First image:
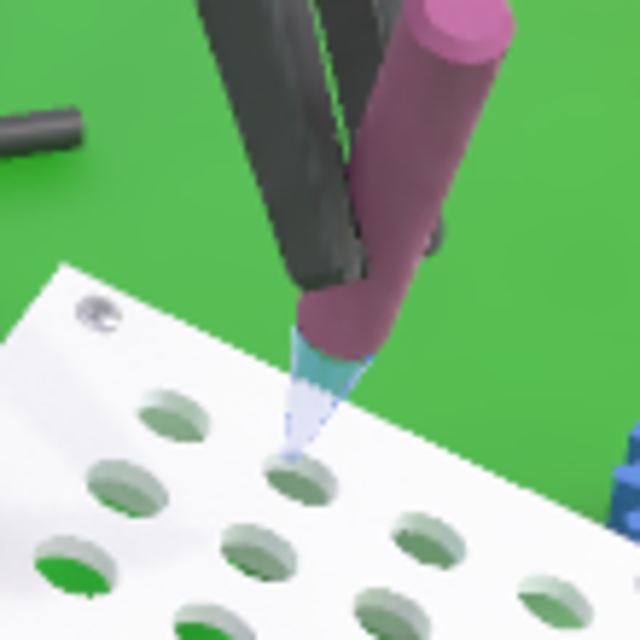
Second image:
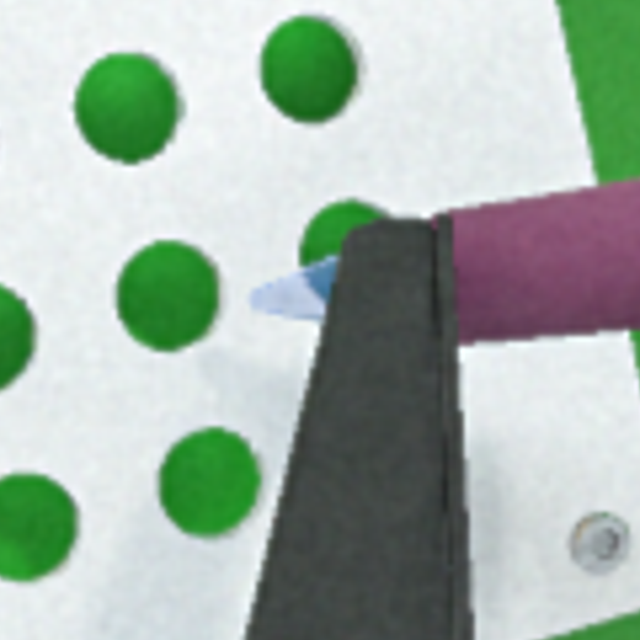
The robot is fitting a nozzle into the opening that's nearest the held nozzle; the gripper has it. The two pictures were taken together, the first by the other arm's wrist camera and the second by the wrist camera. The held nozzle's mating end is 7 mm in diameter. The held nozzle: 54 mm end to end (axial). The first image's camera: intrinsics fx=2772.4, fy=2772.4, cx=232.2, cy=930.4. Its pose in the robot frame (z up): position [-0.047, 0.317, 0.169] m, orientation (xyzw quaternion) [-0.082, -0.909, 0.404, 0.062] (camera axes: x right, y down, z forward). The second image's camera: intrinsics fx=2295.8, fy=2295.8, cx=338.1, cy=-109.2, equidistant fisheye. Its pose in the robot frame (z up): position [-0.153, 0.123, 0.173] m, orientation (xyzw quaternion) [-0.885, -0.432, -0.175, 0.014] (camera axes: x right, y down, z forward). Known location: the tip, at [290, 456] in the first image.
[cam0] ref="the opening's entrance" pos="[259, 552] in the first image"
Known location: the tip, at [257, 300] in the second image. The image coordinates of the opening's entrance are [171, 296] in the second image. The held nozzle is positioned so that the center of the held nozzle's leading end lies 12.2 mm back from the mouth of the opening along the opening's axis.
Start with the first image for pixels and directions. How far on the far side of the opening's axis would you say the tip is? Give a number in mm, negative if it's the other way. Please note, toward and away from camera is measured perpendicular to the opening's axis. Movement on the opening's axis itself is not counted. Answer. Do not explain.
-2.7

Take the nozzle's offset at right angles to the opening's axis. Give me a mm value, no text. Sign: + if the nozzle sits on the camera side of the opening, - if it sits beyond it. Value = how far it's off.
2.7

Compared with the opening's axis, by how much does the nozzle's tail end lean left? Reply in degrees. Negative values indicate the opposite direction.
1

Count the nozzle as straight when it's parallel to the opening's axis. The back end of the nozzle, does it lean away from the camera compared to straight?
No

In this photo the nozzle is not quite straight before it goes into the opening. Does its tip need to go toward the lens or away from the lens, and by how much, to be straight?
Toward the lens, 20°
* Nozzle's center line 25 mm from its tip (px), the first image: [361, 272]
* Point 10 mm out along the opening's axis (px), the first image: [298, 463]
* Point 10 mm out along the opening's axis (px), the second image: [204, 298]
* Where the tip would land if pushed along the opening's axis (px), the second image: [213, 298]
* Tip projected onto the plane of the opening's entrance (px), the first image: [242, 565]
